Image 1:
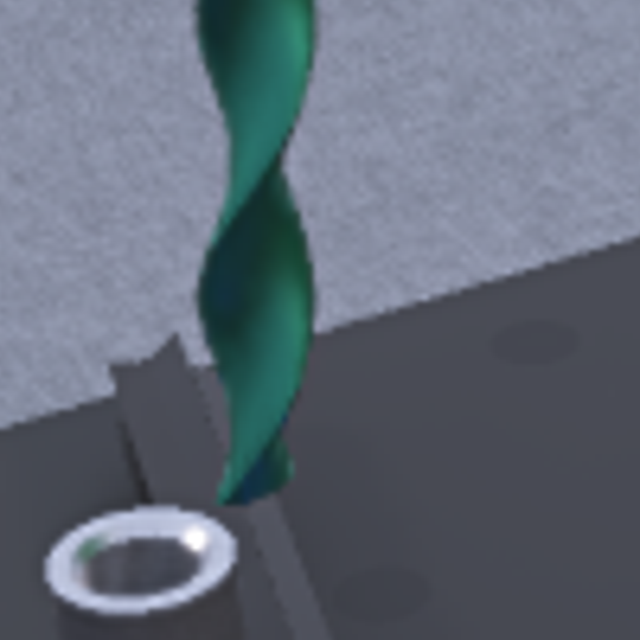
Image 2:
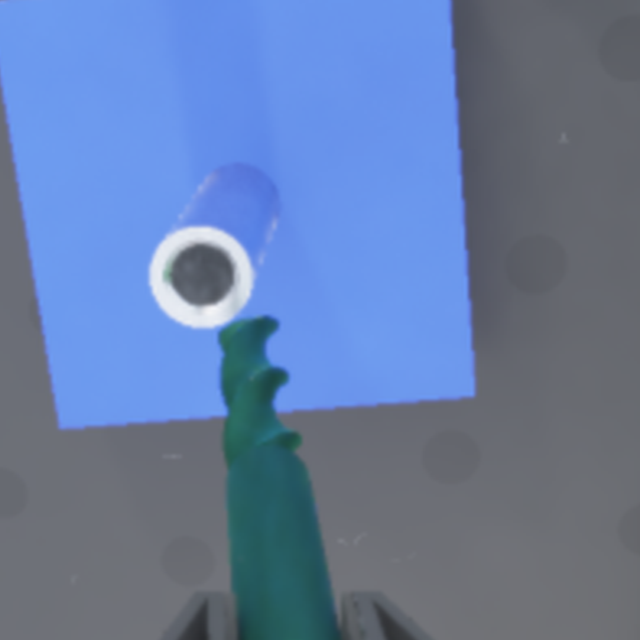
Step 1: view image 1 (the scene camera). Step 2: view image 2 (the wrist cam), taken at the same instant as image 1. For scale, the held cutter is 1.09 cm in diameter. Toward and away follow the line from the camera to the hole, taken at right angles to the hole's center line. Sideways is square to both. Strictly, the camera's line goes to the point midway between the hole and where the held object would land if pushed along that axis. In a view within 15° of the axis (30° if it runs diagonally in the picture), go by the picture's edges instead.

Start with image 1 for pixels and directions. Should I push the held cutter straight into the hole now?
Not yet. Tilt the held cutter's tail end 6 deg left and 5 deg to the near side, pivoting on its leading end. Shift the held cutter 11 mm left. Then guide it straight in.
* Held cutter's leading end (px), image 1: [255, 484]
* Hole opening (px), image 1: [140, 558]
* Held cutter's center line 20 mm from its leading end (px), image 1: [255, 289]
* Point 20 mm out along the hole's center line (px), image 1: [114, 376]
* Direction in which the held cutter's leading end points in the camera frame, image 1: [-0.08, 0.90, 0.43]
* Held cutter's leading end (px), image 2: [248, 331]
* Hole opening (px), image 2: [201, 277]
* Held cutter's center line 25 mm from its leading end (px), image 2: [254, 377]
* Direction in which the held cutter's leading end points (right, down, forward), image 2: [0.00, -0.38, 0.92]
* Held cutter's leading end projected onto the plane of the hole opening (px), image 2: [252, 320]
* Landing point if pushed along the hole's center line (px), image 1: [263, 543]
